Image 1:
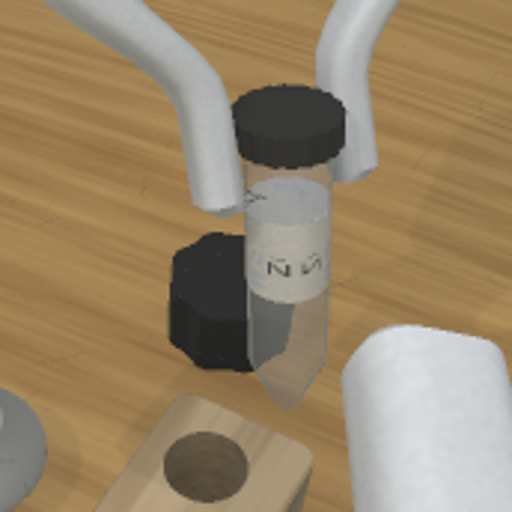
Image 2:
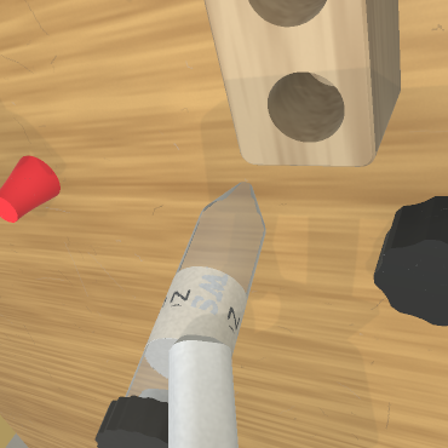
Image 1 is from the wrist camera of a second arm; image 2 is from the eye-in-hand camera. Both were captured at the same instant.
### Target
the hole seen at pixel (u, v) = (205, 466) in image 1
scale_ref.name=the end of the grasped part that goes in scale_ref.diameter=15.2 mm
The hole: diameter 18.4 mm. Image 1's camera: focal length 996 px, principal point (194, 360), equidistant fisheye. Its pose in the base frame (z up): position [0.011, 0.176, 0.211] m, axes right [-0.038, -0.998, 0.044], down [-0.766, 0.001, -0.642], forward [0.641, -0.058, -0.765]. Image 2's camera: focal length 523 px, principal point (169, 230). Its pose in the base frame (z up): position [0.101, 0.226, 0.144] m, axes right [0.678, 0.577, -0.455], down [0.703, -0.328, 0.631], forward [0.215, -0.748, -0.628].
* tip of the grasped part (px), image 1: (287, 404)
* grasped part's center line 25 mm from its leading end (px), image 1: (287, 310)
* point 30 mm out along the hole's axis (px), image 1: (214, 378)
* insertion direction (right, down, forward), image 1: [-0.04, 0.64, 0.77]
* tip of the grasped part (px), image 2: (244, 187)
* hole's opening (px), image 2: (304, 108)
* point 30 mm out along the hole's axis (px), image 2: (260, 181)
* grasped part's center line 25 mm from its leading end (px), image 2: (219, 262)
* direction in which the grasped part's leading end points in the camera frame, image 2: [0.31, -0.68, 0.67]
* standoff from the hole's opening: 16.1 mm
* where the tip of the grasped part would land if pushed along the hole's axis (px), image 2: (267, 151)
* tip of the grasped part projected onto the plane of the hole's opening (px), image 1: (278, 449)

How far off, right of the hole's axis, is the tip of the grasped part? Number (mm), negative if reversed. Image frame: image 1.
14.9

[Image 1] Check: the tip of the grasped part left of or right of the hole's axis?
right

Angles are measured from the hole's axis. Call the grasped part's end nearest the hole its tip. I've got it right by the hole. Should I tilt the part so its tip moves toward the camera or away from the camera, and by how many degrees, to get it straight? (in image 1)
Tip away from the camera, 6°

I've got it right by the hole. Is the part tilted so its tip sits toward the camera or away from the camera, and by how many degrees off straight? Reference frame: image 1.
Tip toward the camera, 6°

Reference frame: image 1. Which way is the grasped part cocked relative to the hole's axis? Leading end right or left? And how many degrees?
7° right

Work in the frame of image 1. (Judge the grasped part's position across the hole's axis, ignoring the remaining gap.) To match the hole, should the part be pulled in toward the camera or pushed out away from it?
Pulled in

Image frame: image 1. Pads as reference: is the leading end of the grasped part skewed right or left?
right

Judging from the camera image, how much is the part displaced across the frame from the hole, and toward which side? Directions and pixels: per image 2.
2.2 mm toward the left

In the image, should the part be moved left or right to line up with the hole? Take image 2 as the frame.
Right
